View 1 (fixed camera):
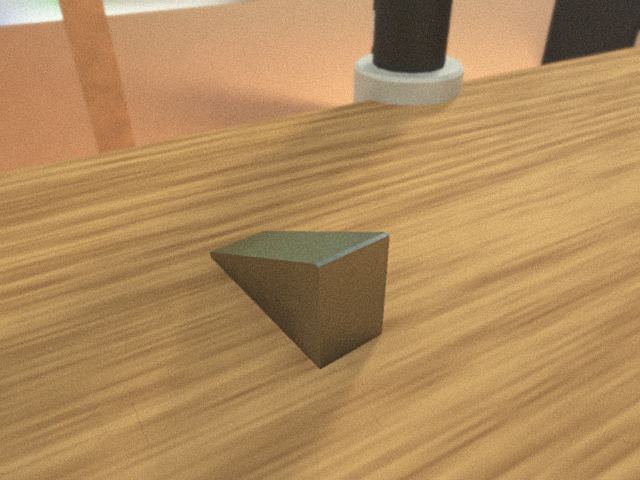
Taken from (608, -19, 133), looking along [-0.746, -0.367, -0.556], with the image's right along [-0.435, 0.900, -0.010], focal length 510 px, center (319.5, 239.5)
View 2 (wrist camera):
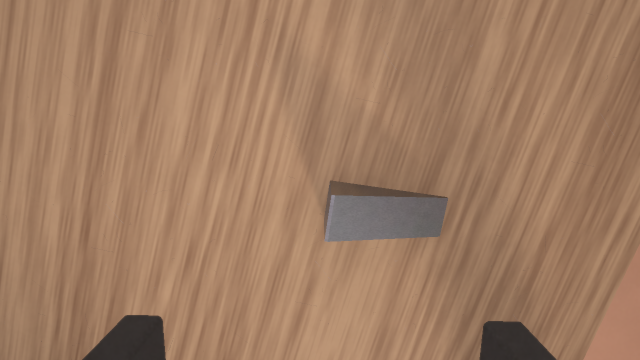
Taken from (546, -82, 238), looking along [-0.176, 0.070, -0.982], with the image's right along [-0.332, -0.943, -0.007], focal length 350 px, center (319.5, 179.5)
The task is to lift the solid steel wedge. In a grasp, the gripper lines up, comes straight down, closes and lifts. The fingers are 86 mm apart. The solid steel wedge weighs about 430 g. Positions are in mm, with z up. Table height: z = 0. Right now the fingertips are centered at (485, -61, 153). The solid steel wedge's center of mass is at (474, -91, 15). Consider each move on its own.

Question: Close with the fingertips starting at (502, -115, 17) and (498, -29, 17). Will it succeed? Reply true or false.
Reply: false

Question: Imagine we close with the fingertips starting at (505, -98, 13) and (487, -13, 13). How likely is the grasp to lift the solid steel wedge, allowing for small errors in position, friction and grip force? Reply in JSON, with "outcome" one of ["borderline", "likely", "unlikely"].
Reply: {"outcome": "unlikely"}

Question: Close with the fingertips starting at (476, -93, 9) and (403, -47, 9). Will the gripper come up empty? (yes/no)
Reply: yes

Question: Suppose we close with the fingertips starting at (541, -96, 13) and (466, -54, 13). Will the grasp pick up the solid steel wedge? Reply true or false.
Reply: true

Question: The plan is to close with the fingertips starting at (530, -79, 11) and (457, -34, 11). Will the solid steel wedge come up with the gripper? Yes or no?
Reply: No

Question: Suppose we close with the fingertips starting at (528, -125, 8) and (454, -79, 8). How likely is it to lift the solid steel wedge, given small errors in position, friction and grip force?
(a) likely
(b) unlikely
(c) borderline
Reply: a

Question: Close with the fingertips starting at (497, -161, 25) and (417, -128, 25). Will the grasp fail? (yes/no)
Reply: yes

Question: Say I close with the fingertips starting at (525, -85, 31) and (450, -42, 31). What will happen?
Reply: It's held firmly, and lifts cleanly.

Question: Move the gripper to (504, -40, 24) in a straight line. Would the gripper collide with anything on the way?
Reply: Yes

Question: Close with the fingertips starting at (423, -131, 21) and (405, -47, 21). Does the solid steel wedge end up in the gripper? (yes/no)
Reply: no

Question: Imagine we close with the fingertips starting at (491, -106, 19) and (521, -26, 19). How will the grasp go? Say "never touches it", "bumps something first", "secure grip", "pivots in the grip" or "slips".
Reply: bumps something first

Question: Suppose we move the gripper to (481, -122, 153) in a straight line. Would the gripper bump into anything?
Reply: No.

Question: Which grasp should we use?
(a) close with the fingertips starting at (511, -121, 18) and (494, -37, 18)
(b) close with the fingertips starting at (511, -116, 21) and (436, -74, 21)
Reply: (b)
